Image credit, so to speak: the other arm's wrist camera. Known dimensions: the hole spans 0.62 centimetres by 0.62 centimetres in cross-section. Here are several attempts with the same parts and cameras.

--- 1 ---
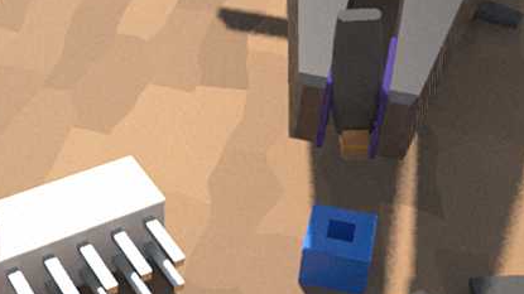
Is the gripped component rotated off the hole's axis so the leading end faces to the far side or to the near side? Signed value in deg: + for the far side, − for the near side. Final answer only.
13
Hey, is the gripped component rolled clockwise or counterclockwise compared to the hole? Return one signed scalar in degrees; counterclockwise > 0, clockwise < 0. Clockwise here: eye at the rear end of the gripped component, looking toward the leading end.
12
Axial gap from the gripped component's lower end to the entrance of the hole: 17.4 mm

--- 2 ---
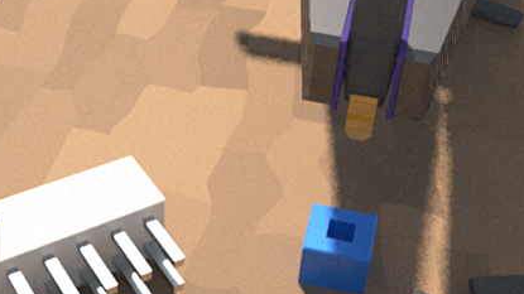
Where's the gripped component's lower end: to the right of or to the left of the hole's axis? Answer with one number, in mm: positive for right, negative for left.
0.0
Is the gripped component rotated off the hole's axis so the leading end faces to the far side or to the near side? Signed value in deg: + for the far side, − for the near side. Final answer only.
0
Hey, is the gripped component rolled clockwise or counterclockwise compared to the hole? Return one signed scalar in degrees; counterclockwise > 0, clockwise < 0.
0
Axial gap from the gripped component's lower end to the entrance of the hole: 28.1 mm

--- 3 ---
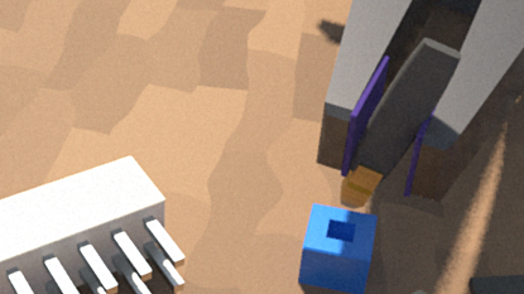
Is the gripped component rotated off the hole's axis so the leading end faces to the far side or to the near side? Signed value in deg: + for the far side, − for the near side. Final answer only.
-4
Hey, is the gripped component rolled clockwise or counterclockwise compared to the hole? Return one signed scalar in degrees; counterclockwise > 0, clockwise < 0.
3
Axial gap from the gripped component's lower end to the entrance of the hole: 12.2 mm

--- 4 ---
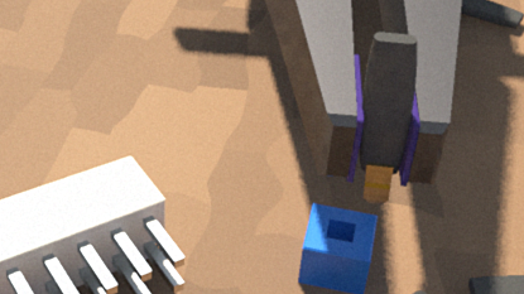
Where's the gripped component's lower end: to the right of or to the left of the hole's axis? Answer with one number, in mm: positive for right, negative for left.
6.3
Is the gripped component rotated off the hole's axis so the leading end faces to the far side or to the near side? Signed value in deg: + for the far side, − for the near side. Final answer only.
2
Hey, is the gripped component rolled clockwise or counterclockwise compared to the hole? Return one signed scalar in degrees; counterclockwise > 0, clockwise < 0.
3
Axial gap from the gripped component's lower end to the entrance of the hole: 11.6 mm

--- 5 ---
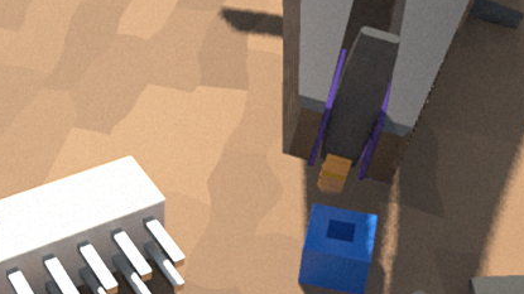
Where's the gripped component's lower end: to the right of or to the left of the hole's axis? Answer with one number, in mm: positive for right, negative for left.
-4.4
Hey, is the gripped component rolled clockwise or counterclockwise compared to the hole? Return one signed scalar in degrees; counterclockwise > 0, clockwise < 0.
0
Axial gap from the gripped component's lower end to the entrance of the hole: 8.0 mm

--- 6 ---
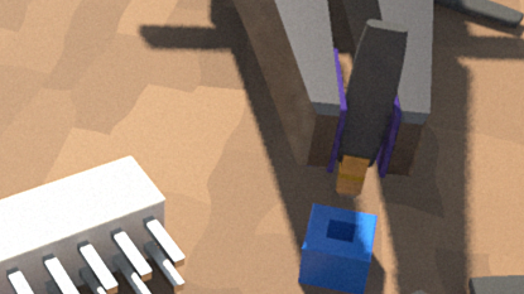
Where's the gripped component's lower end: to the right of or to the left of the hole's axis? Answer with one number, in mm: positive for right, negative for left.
-0.2
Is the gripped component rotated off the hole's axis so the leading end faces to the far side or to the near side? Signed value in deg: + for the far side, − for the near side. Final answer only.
-3
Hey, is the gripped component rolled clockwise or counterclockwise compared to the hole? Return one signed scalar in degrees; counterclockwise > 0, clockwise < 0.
5
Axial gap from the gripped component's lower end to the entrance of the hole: 11.5 mm

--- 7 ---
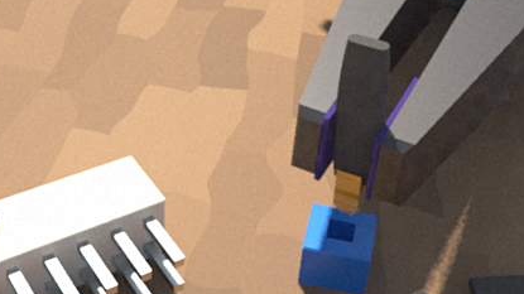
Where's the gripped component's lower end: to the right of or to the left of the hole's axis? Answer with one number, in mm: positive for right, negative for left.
0.8
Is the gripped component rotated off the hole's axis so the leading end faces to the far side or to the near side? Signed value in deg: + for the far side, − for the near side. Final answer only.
0
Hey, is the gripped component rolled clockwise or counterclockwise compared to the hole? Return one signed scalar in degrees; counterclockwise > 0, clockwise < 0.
-14
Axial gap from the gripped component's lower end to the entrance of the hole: 11.7 mm

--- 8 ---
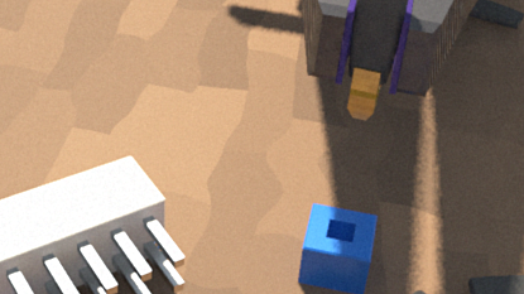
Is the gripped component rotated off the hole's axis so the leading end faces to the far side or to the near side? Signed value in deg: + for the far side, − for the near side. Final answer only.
-8
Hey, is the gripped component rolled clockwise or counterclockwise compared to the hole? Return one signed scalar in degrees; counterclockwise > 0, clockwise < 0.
-5
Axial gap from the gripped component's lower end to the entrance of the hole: 28.9 mm
